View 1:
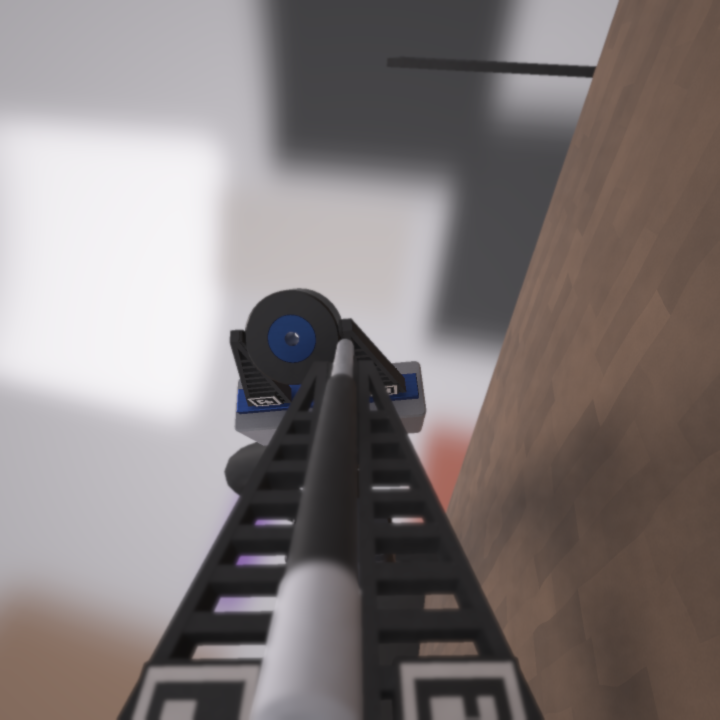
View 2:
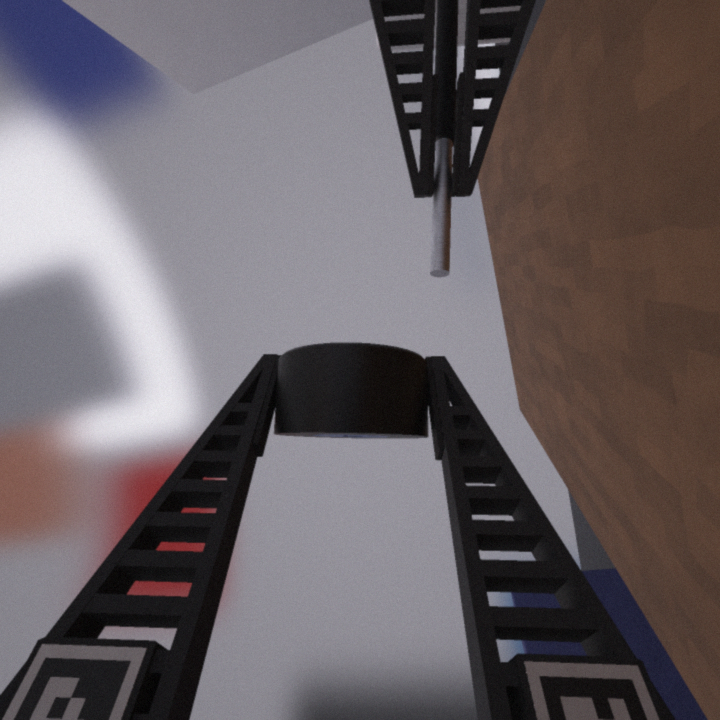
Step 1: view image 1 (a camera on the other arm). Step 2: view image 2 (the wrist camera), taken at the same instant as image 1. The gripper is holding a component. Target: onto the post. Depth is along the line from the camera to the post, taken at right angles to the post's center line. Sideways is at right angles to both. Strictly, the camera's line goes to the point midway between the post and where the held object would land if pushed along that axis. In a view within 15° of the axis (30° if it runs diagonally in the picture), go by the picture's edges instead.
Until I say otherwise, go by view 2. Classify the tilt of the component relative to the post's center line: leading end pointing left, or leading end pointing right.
left
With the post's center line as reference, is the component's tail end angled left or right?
right
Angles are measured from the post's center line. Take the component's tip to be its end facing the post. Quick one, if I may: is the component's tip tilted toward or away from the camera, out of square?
Away
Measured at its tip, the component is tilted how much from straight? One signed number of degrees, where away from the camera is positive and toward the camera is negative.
+3°
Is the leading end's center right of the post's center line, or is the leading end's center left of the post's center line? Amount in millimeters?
left, 21.9 mm
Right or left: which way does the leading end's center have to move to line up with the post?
right
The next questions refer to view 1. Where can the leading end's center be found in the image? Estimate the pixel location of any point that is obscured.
(291, 339)
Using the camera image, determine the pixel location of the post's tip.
(345, 346)
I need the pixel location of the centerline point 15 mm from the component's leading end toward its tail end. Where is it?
(299, 333)
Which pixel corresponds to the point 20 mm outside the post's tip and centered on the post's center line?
(346, 334)
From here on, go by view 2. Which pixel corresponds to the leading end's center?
(353, 361)
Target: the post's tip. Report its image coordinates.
(439, 273)
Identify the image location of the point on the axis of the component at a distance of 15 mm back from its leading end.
(351, 418)
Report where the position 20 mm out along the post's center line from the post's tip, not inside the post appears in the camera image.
(437, 344)
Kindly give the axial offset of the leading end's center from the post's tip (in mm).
25.7 mm
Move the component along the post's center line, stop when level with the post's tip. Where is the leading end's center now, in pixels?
(359, 268)
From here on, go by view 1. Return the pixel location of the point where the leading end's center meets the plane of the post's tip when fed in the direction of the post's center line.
(279, 355)
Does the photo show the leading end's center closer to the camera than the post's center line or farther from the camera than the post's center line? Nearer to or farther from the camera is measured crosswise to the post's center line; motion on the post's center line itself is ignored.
farther
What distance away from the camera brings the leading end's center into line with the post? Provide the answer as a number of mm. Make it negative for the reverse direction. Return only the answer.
-11.7
